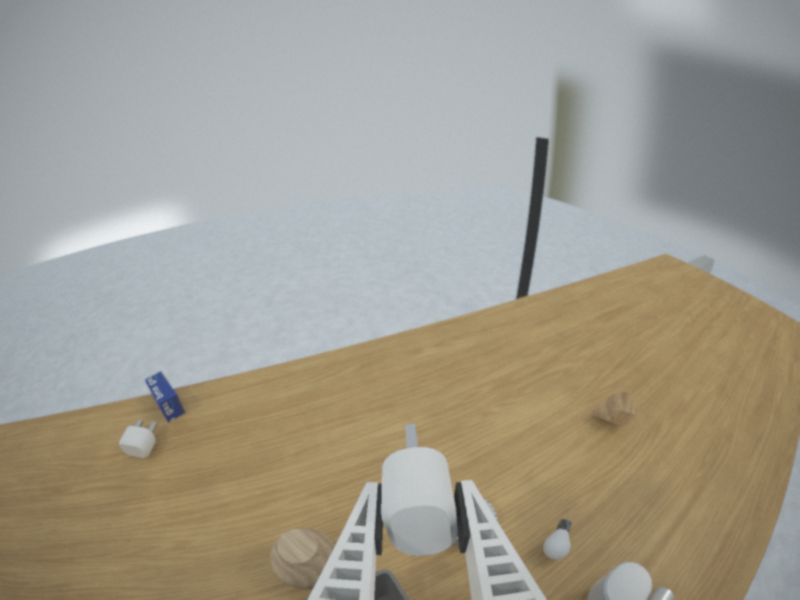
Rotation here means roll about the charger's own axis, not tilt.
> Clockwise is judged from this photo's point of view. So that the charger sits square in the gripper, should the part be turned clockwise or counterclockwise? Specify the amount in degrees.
clockwise, 9°
